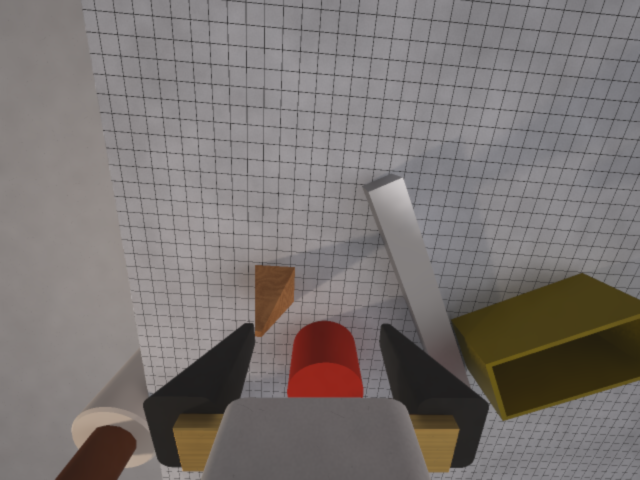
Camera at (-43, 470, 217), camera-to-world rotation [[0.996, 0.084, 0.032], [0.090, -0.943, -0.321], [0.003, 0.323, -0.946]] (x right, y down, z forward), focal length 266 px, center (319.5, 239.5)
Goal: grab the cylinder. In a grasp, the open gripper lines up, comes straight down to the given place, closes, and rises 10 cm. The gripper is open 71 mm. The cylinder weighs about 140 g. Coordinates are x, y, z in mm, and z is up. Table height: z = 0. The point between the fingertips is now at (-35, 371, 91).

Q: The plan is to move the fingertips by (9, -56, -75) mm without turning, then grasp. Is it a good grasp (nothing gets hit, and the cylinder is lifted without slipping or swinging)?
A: No

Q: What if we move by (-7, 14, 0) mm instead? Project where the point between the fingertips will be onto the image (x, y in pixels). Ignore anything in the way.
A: (307, 311)

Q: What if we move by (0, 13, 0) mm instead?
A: (319, 314)
